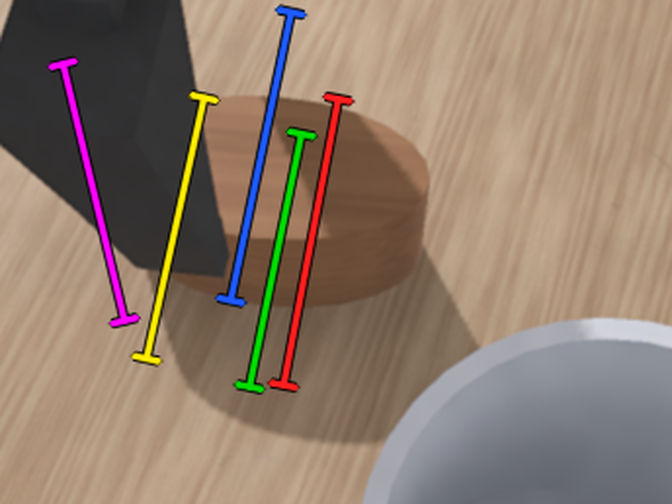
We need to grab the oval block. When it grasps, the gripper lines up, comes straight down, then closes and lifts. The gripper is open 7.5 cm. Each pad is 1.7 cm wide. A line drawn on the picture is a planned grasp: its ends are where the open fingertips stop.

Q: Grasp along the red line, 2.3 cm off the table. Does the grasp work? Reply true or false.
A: true
